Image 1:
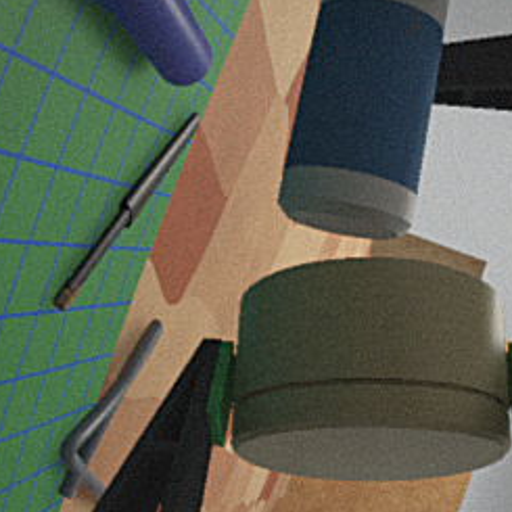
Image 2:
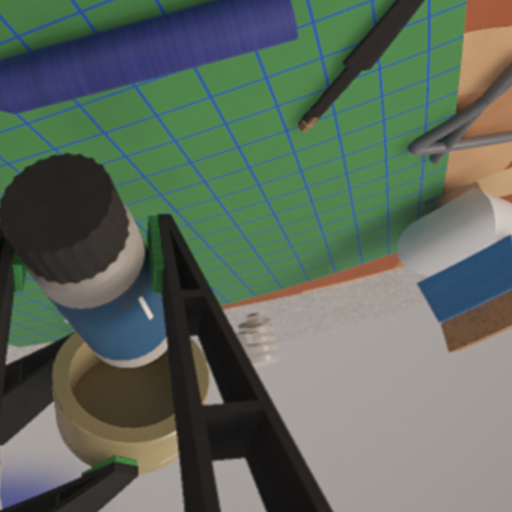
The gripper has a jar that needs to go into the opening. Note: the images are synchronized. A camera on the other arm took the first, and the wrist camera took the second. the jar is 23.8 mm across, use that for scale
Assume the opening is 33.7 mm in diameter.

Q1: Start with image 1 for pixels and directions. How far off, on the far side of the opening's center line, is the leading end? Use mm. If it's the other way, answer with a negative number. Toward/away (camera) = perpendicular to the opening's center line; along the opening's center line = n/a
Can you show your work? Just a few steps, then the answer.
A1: Image 1: leading end at [341, 226], opening at [371, 311]
Image 2: leading end at [133, 328], opening at [131, 374]
Let g be the gap along the axis, d the offset away from image 1's camera, and s the offset to the right in image 1
s ≈ -5.2 mm
In image 1 it looks 14.7 mm out along the axis: 0.93 g - 0.37 d - 0.01 s = 14.7
In image 2 it looks -0.4 mm across the axis (right is positive): 0.99 d + 0.13 s = -0.4
Solving: g = 15.9 mm, d = 0.3 mm
=> 0.3
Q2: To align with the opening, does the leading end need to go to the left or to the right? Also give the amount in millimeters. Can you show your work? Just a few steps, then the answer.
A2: Leading end at [341, 226], opening at [371, 311]
Gap along the axis ≈ 15.8 mm
Pushed straight in, it lands at [339, 311]
Its miss has a component of 31.4 px to the left
Scale that way ≈ 6.08 px/mm
Offset = 31.4 / 6.08 = 5.2 mm
=> 5.2 mm right
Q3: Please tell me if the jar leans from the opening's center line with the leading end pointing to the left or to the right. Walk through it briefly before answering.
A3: Leading end at [341, 226]
30 mm back along its center line: [372, 66]
If it were straight, that would be at [345, 87]
The difference has a component of 26.3 px to the right
At about 5.32 px/mm, that's 26.3 / 5.32 = 4.9 mm
Its tail end leans asin(4.9 / 30) = 9° that way, so its leading end points to the left
=> left
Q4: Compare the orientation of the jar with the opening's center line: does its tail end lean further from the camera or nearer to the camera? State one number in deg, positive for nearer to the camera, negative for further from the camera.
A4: 17
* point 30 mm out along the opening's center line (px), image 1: [372, 156]
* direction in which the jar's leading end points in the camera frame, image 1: [-0.17, 0.93, -0.31]
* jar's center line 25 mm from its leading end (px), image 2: [106, 286]
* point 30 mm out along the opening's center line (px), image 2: [136, 312]
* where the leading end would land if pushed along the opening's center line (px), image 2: [130, 359]
